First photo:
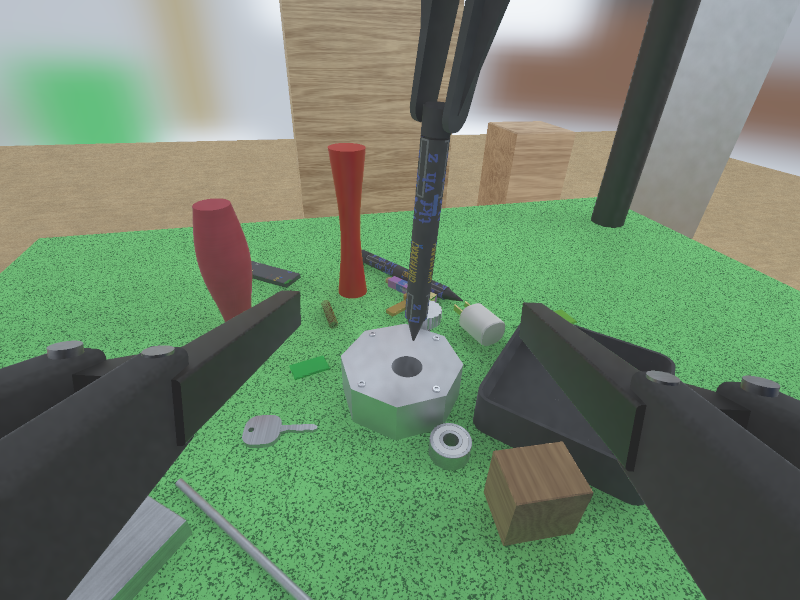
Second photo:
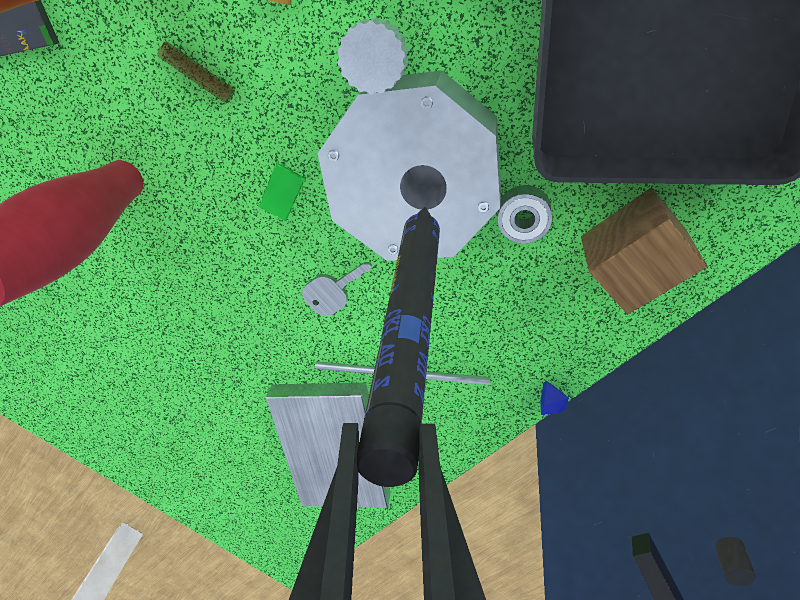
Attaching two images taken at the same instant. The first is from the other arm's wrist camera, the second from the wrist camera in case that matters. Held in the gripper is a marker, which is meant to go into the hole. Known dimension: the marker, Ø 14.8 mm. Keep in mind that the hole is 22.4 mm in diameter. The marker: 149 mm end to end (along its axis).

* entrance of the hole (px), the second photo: (423, 187)
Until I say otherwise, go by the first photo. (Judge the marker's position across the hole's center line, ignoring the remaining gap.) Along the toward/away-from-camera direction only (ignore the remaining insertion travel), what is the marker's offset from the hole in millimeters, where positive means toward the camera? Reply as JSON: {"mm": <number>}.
{"mm": 2}
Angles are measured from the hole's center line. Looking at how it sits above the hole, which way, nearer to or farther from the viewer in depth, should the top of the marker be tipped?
Away from the viewer
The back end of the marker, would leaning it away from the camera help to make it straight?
Yes
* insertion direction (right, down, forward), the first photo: [-0.03, 0.84, 0.54]
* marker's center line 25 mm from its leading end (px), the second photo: (421, 234)
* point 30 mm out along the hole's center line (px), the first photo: (408, 333)
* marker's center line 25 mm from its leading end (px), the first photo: (416, 311)
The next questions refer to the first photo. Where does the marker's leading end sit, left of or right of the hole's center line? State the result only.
right
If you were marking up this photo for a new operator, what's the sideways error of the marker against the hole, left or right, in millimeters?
Right, 4 mm
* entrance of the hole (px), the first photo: (407, 366)
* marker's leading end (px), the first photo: (413, 340)
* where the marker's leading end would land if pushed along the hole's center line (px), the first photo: (411, 368)
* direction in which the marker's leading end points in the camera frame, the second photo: [0.10, -0.54, 0.83]
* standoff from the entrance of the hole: 26 mm
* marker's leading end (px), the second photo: (425, 208)
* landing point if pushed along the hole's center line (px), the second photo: (431, 187)
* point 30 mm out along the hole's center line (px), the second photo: (415, 213)
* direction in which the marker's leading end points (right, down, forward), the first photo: [-0.07, 0.82, 0.57]
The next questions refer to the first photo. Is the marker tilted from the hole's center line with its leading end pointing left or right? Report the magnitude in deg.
2.1° left
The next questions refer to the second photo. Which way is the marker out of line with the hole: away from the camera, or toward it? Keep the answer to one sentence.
It is out of line toward the camera.
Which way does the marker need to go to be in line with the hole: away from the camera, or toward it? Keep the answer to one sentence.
It needs to go away from the camera.
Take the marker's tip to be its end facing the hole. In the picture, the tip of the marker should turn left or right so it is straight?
right
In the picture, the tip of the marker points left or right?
left
